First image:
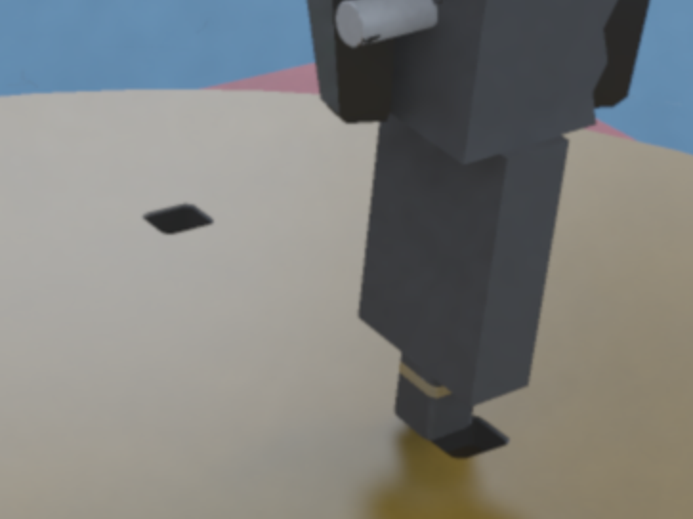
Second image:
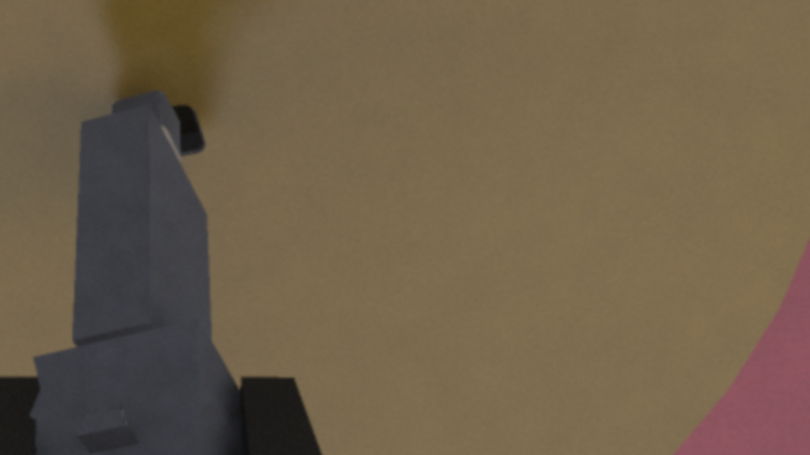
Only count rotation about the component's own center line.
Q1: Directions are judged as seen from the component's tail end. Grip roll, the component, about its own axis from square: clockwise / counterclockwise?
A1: counterclockwise
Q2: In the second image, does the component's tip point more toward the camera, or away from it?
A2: away
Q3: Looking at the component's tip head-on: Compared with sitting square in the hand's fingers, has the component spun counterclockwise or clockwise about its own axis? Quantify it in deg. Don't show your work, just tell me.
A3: clockwise, 20.6°
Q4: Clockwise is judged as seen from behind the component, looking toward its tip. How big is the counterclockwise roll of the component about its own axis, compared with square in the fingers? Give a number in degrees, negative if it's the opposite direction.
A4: 20.6
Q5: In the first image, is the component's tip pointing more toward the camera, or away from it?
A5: away
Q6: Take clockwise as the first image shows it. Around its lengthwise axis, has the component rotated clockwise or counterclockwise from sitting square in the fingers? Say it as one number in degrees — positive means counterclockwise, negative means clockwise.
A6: 20.6
